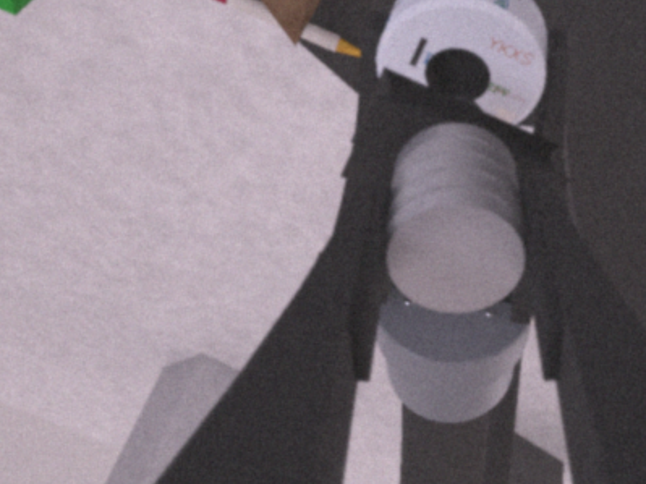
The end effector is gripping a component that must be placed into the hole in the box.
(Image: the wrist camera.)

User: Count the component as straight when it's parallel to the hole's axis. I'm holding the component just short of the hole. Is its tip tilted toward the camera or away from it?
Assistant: Away from the camera.
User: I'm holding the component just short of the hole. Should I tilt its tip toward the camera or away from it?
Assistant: Toward the camera.
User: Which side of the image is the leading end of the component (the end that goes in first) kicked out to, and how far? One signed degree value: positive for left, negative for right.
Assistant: 5°
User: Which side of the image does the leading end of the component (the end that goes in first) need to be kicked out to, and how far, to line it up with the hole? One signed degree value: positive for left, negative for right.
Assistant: -5°
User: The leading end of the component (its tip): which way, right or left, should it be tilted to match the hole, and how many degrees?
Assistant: Right, 5°
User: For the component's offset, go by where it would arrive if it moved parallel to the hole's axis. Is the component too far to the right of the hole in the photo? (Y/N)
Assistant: Y
